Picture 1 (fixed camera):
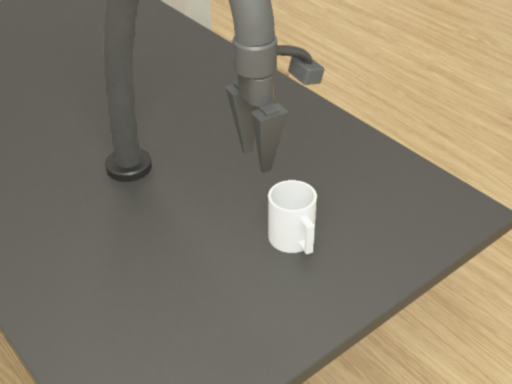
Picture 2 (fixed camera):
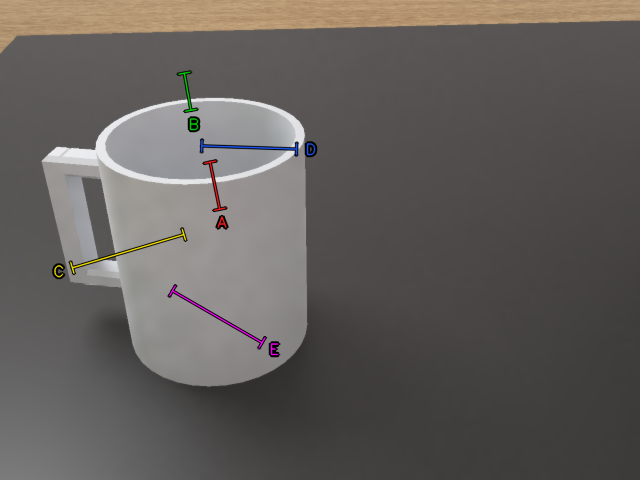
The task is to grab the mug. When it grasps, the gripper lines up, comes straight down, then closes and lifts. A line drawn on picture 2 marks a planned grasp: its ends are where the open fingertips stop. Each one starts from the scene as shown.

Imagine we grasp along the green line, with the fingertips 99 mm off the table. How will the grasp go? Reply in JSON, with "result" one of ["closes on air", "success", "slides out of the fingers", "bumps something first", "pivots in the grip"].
{"result": "closes on air"}

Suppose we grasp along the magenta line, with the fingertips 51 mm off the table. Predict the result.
A finger hits the mug on the way in.
